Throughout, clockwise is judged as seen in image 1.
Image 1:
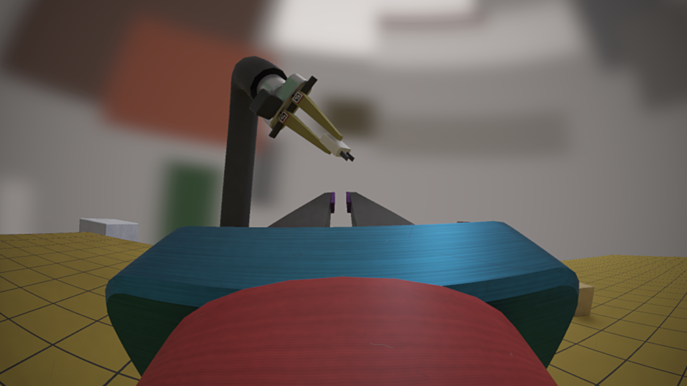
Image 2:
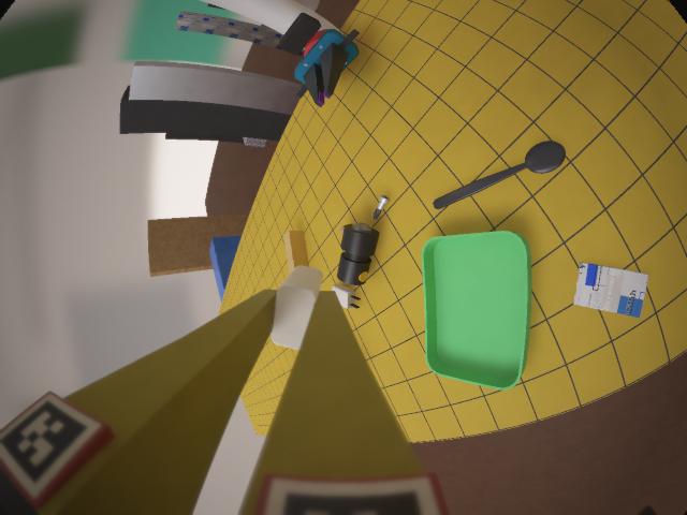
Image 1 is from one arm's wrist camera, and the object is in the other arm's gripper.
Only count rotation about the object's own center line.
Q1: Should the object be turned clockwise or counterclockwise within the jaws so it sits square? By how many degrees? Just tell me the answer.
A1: 12 degrees clockwise
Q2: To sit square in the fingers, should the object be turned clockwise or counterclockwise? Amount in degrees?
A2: 12 degrees clockwise
